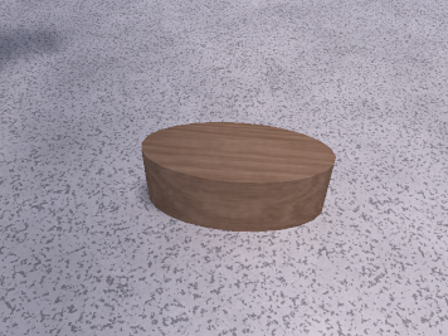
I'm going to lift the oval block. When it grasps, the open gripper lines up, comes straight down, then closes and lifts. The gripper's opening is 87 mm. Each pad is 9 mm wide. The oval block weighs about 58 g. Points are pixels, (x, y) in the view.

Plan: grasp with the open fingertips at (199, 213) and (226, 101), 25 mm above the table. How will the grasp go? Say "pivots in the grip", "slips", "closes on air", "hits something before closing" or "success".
success
